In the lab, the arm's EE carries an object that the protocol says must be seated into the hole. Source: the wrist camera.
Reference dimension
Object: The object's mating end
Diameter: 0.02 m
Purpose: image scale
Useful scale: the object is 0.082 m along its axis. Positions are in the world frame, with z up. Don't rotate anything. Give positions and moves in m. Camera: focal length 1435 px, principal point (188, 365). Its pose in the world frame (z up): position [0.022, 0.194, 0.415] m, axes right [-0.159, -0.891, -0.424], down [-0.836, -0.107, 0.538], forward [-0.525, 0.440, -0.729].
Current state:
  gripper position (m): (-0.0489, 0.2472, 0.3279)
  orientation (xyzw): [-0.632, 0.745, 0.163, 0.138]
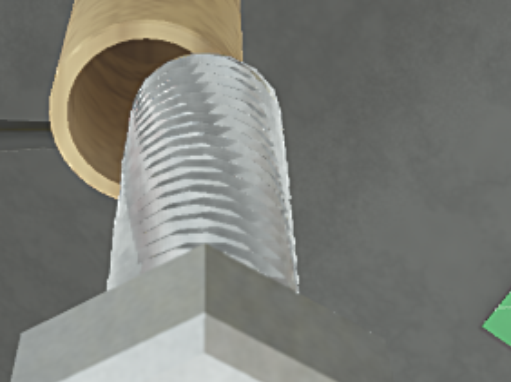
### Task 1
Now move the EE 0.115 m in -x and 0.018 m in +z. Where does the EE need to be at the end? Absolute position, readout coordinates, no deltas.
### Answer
(-0.1639, 0.2472, 0.3459)
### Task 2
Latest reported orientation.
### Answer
[-0.632, 0.745, 0.163, 0.138]
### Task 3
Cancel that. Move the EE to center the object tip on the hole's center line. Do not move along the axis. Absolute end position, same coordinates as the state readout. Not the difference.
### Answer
(-0.0477, 0.2540, 0.3310)
